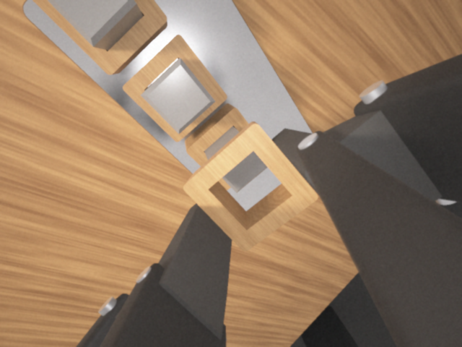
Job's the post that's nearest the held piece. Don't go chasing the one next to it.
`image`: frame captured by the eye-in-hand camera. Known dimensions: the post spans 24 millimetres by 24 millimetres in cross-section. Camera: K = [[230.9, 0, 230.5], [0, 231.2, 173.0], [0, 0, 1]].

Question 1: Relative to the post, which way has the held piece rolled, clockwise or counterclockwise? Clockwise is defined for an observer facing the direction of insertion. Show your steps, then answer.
Across its leading end, its midline runs from [218, 203] to [281, 152]
Matched to the post, that would run from [217, 202] to [282, 153]
So it's rolled about 2° counterclockwise
Answer: Counterclockwise

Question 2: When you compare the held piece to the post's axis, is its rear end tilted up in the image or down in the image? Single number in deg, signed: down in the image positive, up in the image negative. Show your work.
Leading end at [248, 178]
10 mm back along its center line: [249, 185]
If it were straight, that would be at [255, 188]
The difference has a component of 3.3 px up in the image
At about 1.92 px/mm, that's 3.3 / 1.92 = 1.7 mm
Its rear end leans asin(1.7 / 10) = 10° that way, so its leading end points down in the image
Answer: -10

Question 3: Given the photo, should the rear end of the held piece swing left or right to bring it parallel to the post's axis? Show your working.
Leading end at [248, 178]
10 mm back along its center line: [249, 185]
If it were straight, that would be at [255, 188]
The difference has a component of 5.8 px left
At about 2.09 px/mm, that's 5.8 / 2.09 = 2.8 mm
Its rear end leans asin(2.8 / 10) = 16° that way, so its leading end points right
Answer: Right
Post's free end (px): [241, 167]
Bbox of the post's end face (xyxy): [216, 143, 265, 190]
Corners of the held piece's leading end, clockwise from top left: [191, 174], [253, 119], [307, 182], [244, 230]
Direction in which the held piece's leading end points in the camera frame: [0.05, -0.26, 0.96]
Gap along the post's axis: 13.7 mm
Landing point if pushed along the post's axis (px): [241, 168]
